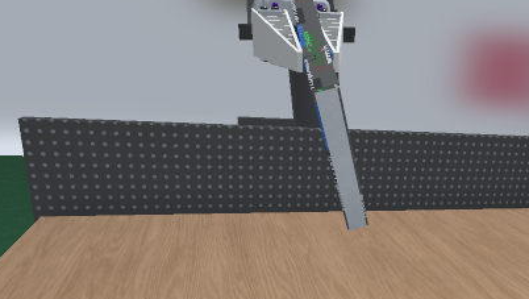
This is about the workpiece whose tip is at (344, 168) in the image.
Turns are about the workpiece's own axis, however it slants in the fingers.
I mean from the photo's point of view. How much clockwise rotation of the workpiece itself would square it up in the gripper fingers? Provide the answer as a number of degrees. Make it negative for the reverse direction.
15.6
